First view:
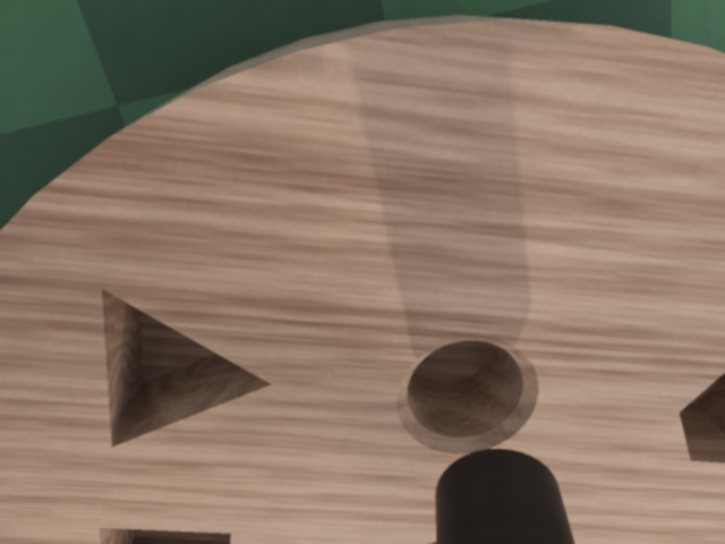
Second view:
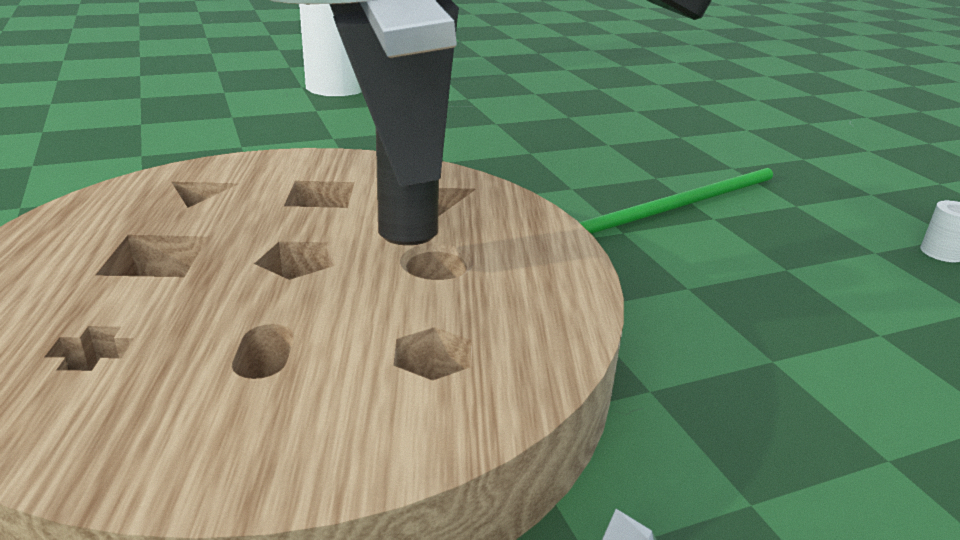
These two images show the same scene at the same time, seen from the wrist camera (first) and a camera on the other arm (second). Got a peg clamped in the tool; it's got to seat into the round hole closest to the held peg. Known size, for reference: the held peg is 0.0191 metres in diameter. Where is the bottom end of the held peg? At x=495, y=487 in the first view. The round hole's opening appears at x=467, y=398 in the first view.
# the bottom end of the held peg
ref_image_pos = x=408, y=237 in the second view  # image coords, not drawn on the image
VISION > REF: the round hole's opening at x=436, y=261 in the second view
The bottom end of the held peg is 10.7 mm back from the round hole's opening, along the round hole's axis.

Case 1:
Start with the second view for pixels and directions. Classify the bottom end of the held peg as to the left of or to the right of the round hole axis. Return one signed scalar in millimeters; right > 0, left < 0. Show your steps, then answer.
Tip at x=408, y=237, round hole at x=436, y=261
Gap along the axis ≈ 10.7 mm
Pushed straight in, it lands at x=408, y=266
Its miss has a component of 28.2 px left
Scale that way ≈ 3.07 px/mm
Offset = 28.2 / 3.07 = 9.2 mm
Answer: -9.2
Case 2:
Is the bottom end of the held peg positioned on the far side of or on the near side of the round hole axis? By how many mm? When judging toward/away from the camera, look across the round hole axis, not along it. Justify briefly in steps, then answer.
The second view: tip at x=408, y=237, round hole at x=436, y=261
The first view: tip at x=495, y=487, round hole at x=467, y=398
Let g be the gap along the axis, d the offset away from the second view's camera, and s the offset to the right in the second view
s ≈ -9.2 mm
In the second view it looks 7.4 mm out along the axis: 0.87 g + 0.5 d + 0.01 s = 7.4
In the first view it looks -0.6 mm across the axis (right is positive): -0.9 d + 0.43 s = -0.6
Solving: g = 10.8 mm, d = -3.7 mm
Answer: near side, 3.7 mm
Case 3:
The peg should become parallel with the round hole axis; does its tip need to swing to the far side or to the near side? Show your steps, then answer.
If it were straight, the peg would be seen about 62° from end-on
It's seen about 71° from end-on
Its rear end leans 71 - 62 = 9° to the far side, so its tip points to the near side
Answer: far side
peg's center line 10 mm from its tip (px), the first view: x=503, y=539
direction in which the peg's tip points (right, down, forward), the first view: [0.09, -0.40, 0.91]
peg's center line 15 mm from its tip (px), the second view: x=408, y=191
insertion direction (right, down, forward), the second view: [-0.05, 0.86, 0.50]
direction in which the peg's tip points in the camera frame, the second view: [-0.03, 0.93, 0.37]
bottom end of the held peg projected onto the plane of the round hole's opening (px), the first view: x=479, y=441
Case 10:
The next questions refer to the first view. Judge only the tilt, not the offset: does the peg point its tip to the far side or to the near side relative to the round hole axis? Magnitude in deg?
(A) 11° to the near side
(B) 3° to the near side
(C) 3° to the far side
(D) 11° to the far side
C
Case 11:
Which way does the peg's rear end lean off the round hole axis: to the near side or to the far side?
near side
